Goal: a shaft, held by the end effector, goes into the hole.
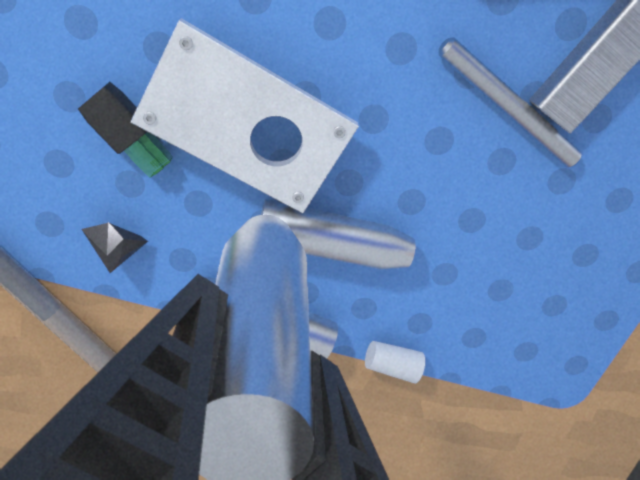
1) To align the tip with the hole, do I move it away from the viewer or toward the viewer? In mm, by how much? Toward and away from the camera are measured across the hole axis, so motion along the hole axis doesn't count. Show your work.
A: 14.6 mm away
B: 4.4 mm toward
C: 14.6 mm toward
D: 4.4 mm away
Tip at [266, 238], hole at [276, 141]
Gap along the axis ≈ 89.1 mm
Pushed straight in, it lands at [275, 130]
Its miss has a component of 11.1 px toward the viewer
Scale that way ≈ 2.52 px/mm
Offset = 11.1 / 2.52 = 4.4 mm
Answer: D
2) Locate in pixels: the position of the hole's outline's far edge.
[274, 166]
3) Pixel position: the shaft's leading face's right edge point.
[292, 241]
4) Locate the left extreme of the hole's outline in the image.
[249, 139]
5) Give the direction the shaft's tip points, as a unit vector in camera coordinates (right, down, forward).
[-0.04, -0.46, 0.88]
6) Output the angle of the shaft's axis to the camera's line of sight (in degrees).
28
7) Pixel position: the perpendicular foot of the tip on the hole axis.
[267, 254]
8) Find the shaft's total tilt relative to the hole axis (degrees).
0
